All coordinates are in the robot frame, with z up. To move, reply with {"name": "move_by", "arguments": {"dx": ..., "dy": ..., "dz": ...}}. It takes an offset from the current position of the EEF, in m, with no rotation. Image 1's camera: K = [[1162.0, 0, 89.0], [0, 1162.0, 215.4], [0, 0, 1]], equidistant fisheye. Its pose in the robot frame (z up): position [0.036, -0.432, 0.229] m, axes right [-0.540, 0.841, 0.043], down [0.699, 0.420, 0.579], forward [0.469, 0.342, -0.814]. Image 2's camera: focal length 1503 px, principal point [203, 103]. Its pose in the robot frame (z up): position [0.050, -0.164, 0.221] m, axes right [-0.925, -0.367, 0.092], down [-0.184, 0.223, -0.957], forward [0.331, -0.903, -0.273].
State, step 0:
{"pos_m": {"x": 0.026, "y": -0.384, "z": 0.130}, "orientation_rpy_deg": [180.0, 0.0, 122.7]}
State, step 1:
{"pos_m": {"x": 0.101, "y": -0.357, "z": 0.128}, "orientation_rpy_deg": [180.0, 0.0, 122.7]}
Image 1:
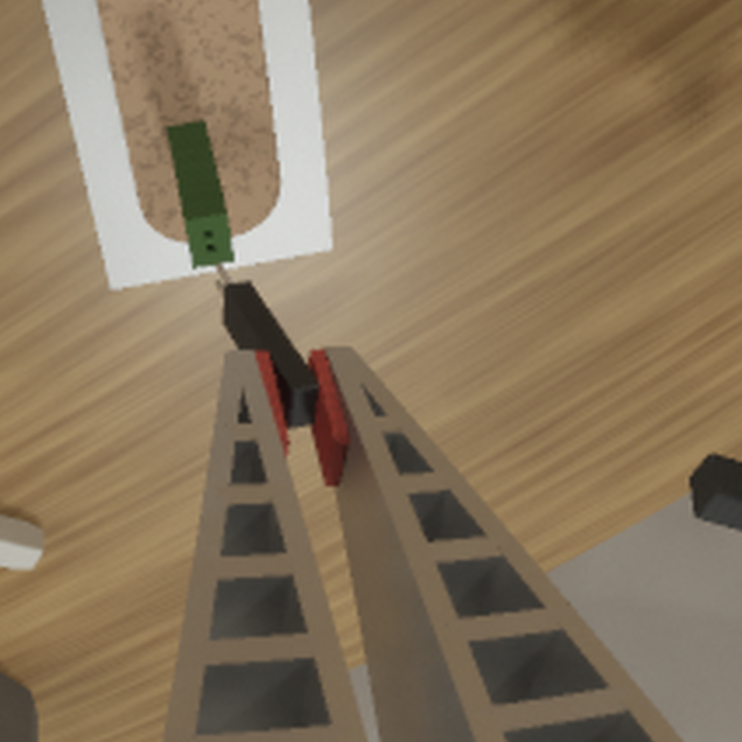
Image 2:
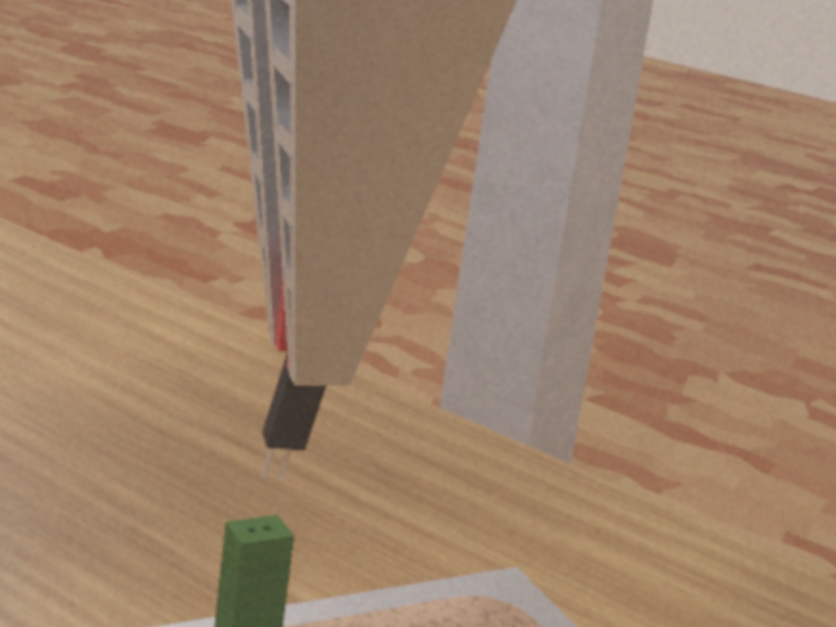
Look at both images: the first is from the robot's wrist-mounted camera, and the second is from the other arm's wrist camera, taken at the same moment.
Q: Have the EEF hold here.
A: {"name": "move_by", "arguments": {"dx": 0.000, "dy": 0.000, "dz": 0.000}}
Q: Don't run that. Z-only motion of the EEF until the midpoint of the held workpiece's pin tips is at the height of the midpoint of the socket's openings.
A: {"name": "move_by", "arguments": {"dx": 0.000, "dy": 0.000, "dz": -0.009}}
